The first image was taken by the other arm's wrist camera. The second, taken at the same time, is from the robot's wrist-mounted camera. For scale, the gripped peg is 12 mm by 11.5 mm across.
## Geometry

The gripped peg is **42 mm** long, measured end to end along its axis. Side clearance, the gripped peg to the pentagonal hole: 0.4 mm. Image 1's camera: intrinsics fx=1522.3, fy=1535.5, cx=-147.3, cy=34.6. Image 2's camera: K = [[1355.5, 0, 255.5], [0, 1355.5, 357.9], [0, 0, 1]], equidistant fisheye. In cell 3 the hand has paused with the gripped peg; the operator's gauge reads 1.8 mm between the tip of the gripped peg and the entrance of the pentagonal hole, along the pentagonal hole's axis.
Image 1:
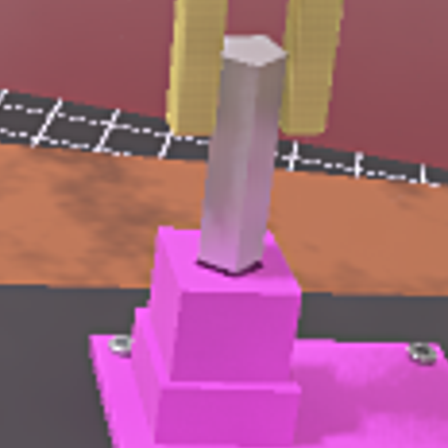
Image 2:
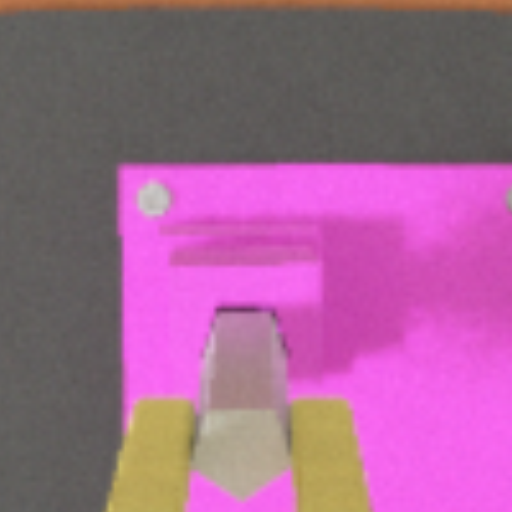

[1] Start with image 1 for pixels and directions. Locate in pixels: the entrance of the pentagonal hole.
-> (227, 260)
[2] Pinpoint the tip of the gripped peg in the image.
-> (227, 252)
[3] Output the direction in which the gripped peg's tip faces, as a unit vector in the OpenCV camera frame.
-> [0.02, 0.89, 0.45]
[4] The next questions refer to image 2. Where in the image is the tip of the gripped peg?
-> (244, 346)
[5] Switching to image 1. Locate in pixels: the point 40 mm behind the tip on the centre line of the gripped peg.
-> (249, 60)
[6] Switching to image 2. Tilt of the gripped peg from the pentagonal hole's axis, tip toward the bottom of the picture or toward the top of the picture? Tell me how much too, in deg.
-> up, 4°
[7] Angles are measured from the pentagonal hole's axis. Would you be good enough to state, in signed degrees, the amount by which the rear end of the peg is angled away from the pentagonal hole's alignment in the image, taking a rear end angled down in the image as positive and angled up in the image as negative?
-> +4°
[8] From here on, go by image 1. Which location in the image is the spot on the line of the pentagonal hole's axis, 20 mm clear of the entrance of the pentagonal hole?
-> (241, 163)
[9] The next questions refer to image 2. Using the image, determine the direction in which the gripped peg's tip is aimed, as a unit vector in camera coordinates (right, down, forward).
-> [0.00, -0.29, 0.96]
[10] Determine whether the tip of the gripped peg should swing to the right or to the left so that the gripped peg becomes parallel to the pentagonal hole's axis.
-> left
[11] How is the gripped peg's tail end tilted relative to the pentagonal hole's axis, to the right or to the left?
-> left
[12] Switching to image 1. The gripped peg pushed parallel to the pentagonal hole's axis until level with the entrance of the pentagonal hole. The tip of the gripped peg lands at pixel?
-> (226, 260)
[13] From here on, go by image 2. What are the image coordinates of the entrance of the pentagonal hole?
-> (245, 342)
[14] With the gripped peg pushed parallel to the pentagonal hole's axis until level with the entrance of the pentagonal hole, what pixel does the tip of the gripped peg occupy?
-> (243, 344)
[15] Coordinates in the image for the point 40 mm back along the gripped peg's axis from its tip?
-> (241, 444)
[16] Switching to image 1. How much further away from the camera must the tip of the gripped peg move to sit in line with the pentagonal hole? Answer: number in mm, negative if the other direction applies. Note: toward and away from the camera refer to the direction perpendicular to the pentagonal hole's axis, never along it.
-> 0.3
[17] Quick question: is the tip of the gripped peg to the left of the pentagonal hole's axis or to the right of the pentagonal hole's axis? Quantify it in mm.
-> left, 0.1 mm
